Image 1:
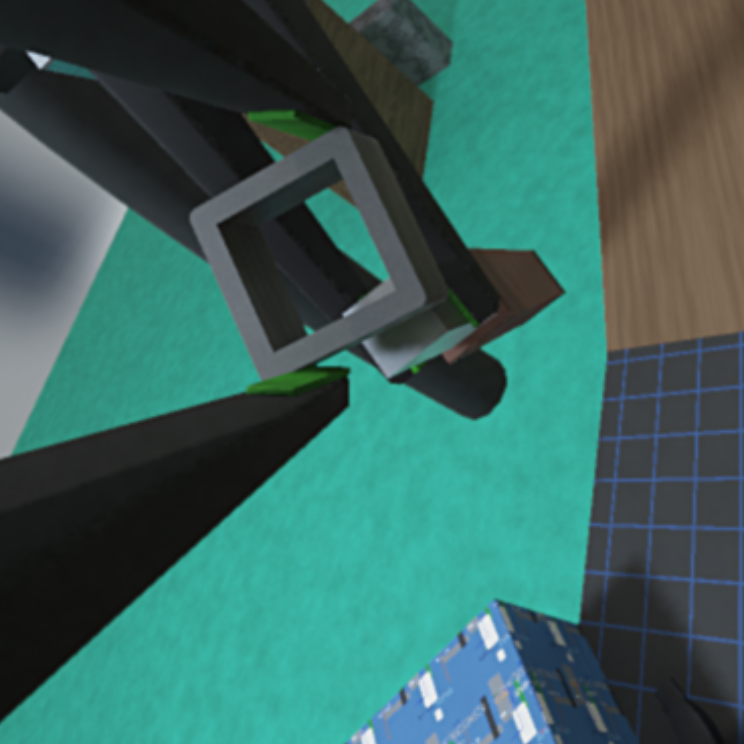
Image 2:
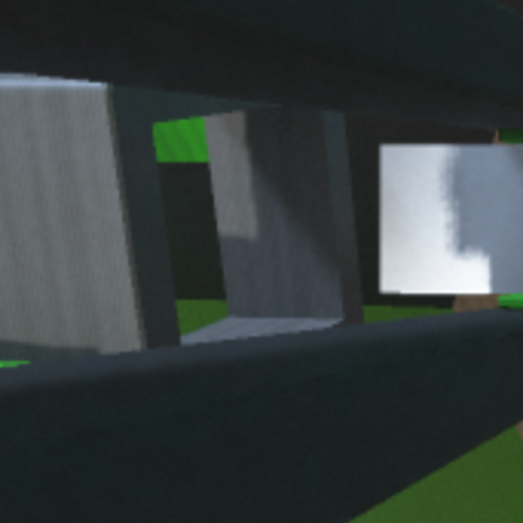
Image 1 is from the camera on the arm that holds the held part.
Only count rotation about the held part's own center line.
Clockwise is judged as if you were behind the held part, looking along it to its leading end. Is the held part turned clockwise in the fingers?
no
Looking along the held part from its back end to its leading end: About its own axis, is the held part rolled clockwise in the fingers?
no
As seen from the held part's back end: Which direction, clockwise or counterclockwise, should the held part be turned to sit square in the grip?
clockwise
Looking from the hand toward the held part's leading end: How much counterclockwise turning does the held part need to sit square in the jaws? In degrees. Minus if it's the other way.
-27
